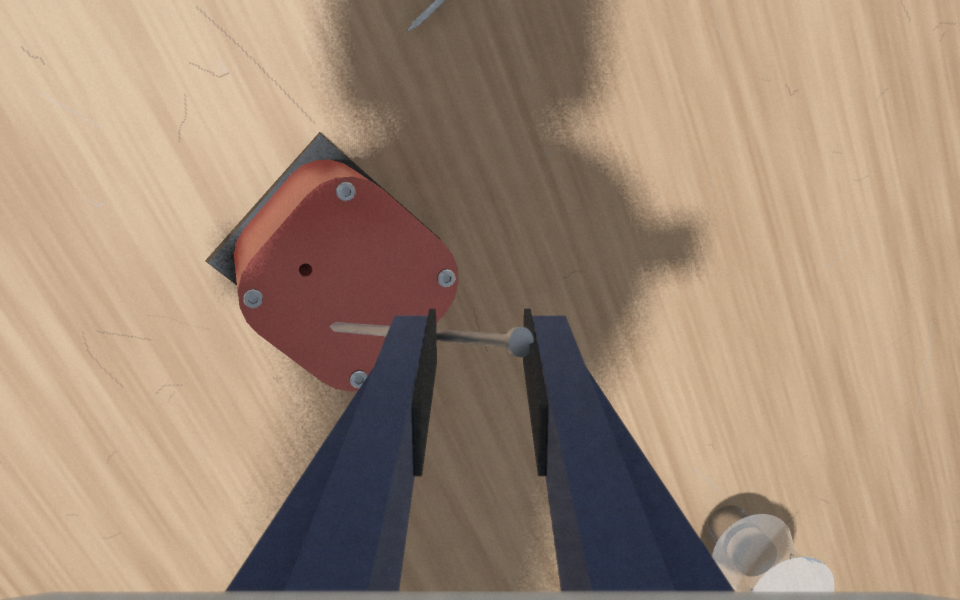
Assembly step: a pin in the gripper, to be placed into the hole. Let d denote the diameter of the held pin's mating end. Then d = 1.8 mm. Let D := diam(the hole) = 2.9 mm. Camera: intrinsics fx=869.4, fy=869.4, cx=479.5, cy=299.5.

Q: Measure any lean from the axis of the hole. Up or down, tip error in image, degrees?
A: Down 11.5°

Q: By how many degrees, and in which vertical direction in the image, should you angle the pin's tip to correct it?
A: 11.5° up

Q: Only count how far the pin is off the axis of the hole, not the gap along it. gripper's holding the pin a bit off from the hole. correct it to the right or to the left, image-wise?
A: to the left

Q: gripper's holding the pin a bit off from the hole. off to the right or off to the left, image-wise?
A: to the right

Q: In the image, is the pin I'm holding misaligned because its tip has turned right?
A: No

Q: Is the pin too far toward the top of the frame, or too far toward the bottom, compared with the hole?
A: Too far toward the bottom
